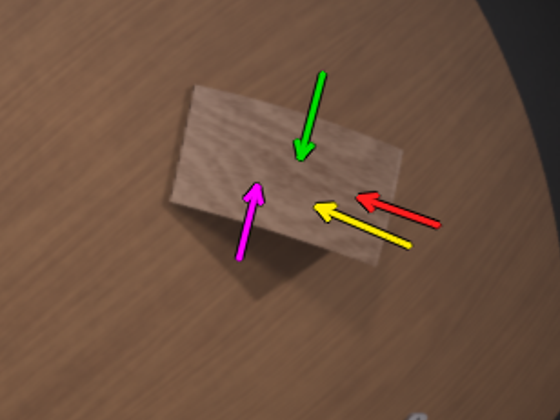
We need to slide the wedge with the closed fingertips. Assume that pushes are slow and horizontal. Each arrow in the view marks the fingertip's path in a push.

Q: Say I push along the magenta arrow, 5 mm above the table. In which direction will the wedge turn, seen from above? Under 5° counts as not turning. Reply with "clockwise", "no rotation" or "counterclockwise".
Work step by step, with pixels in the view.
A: The push goes from [239, 258] to [257, 186].
In the view, it goes mostly up.
The center of mass is at [307, 181]. Projected to the push's height, it's at [299, 180].
The push's line passes left of the center of mass.
Pushing up, left of the center of mass, turns it clockwise.
Answer: clockwise
